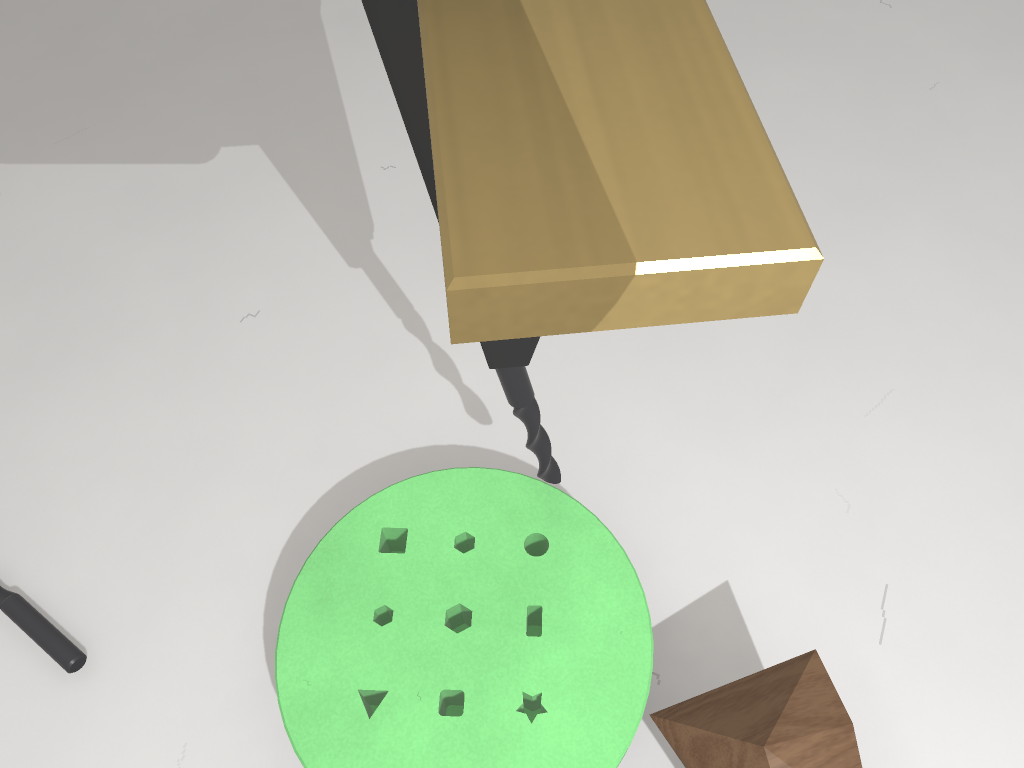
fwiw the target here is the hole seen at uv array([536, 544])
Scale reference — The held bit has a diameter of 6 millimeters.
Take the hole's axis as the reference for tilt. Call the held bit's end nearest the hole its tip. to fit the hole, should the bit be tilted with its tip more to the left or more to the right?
left
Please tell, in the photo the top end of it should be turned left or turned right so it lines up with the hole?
right
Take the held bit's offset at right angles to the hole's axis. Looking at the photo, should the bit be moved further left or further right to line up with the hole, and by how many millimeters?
Further left, 3 mm
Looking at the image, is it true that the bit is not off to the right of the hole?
No
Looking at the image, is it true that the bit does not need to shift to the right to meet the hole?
Yes
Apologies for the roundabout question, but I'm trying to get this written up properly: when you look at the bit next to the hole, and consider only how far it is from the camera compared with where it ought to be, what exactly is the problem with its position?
It's too far from the camera
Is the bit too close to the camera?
No.
